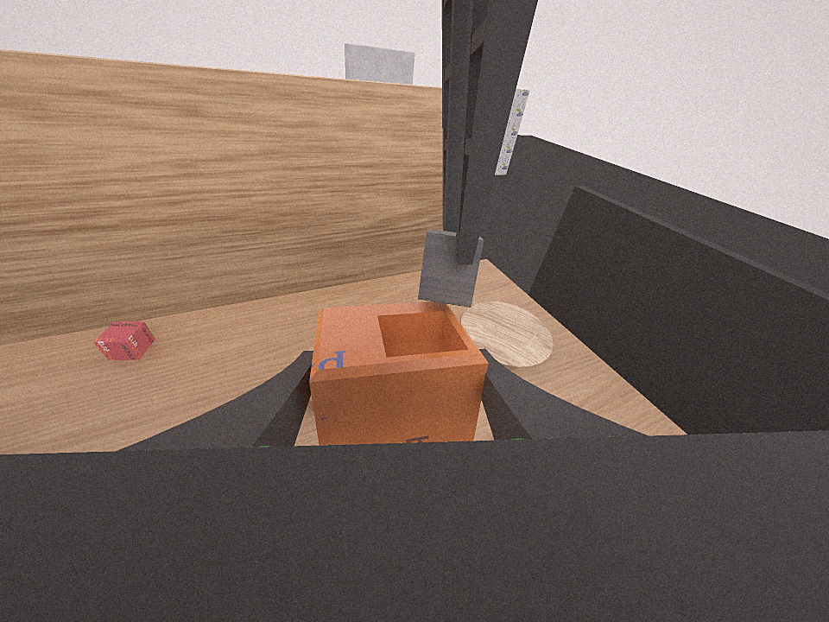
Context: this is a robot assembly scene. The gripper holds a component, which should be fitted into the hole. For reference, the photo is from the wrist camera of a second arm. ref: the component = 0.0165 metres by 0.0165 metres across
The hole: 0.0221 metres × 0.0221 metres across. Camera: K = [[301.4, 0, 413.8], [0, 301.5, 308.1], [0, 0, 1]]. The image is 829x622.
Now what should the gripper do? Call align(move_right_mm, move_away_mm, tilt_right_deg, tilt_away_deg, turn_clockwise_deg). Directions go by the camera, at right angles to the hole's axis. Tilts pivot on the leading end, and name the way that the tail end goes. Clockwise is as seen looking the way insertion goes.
align(-7.2, -16.9, -4, -9, -21)

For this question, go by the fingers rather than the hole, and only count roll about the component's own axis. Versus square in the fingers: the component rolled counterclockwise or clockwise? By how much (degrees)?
13° clockwise
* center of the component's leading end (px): (445, 296)
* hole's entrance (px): (419, 331)
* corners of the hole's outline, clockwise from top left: (377, 315), (444, 311), (468, 349), (386, 357)
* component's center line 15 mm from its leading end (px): (452, 251)
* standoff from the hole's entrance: 3.9 mm
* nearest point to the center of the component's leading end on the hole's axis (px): (419, 319)
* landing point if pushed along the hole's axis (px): (444, 307)
